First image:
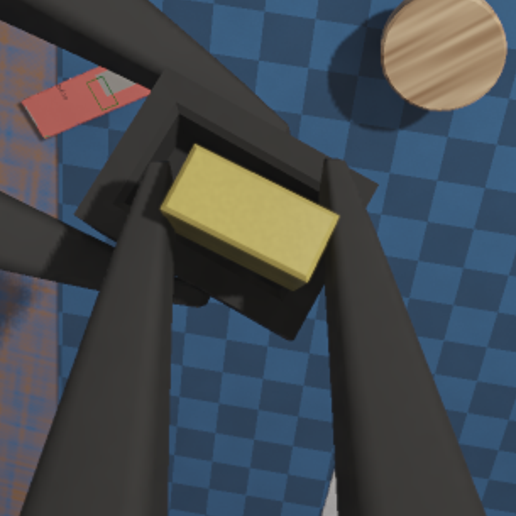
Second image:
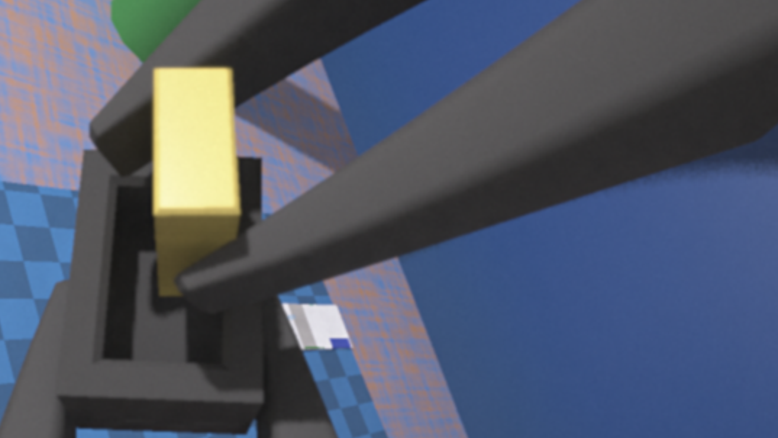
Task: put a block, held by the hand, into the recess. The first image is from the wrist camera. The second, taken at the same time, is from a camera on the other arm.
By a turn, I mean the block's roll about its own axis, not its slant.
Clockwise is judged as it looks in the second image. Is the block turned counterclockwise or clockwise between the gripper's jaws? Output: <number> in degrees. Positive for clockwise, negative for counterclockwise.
27
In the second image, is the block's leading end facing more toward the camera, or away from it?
away
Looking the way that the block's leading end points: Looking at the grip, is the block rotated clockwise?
yes
